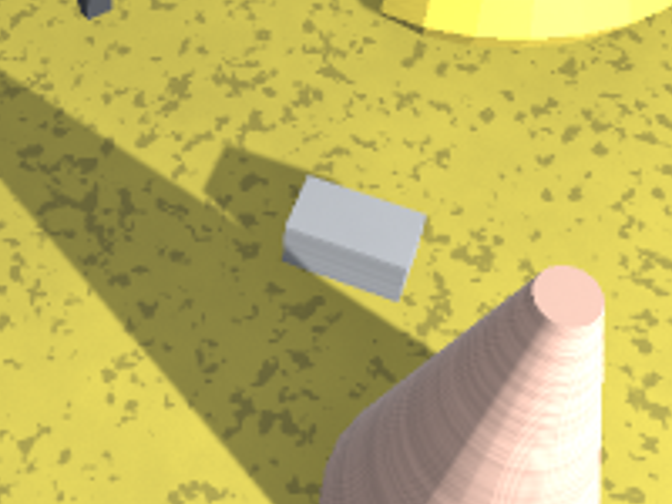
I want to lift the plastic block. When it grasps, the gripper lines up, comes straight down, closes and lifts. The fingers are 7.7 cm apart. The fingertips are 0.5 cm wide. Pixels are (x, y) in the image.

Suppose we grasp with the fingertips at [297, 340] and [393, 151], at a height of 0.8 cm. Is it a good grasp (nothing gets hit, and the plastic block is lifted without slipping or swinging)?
Yes
